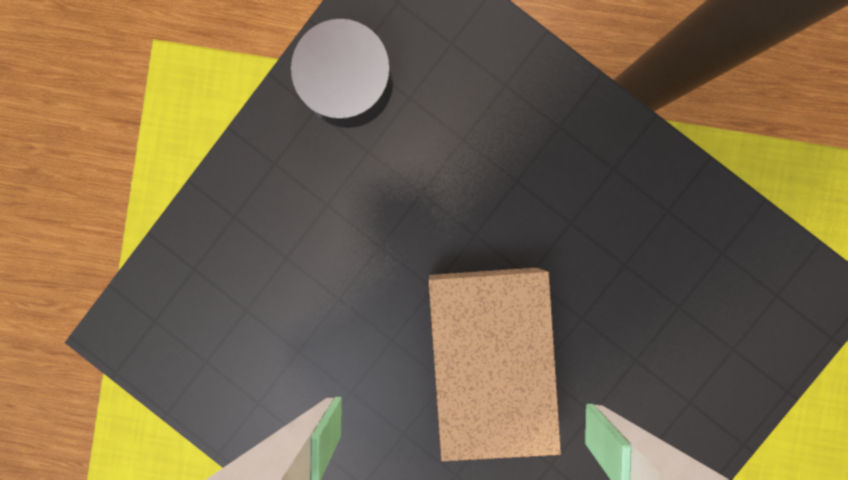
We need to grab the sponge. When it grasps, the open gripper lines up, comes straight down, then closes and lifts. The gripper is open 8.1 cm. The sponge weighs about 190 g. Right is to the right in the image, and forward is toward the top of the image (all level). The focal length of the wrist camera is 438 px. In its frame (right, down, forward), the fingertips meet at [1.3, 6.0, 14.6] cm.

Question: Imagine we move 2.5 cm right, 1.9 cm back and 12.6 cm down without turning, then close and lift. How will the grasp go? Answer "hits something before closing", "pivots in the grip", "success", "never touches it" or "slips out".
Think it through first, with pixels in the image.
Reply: Open fingertips: [425, 362] and [556, 365]
Their height above the table: 1.9 cm
Way in: clear.
The fingers overlap it by 1.2 cm from their tips.
Width at the pads: 7.1 cm
Once gripped, the pads press on it about 5° from head-on.
Weight: about 190 g
Center of mass: [491, 359], 0.2 cm horizontally from the middle of where it's gripped
The pads can hold that.
Answer: success
